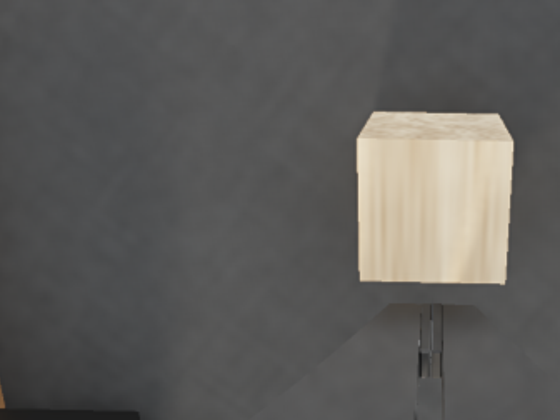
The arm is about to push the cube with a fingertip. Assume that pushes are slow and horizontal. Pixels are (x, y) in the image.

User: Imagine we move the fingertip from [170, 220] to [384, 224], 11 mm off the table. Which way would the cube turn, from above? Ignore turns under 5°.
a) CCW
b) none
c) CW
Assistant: a
